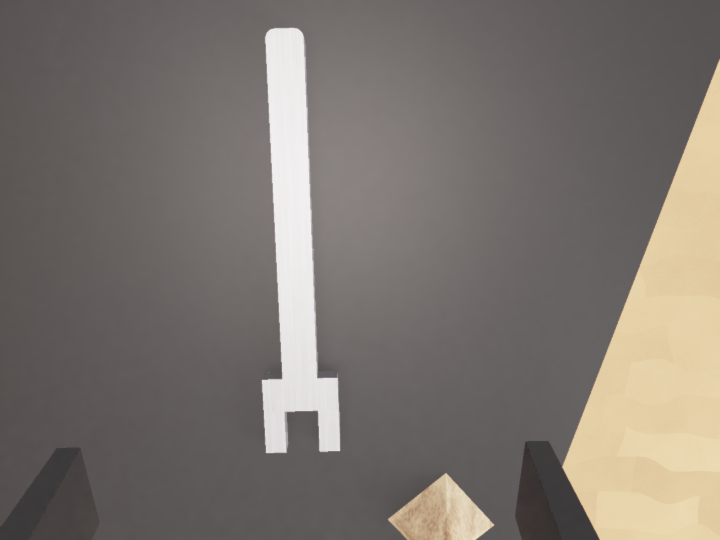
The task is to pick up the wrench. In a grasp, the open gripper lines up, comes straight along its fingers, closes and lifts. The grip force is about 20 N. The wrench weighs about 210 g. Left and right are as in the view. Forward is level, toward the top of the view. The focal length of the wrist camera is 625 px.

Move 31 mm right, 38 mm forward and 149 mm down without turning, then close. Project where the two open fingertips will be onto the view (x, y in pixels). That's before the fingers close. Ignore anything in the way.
[303, 215] and [503, 213]

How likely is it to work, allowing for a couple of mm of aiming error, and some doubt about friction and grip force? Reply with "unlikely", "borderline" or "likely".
unlikely

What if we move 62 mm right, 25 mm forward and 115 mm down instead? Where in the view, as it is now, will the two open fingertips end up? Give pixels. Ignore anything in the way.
[382, 258] and [609, 256]

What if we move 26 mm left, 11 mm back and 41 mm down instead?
[58, 442] and [378, 437]

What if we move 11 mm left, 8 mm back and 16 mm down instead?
[72, 481] and [450, 476]

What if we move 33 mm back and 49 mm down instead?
[171, 503] and [468, 499]

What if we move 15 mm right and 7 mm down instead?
[176, 469] and [583, 463]

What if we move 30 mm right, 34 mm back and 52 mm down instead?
[280, 499] and [571, 494]
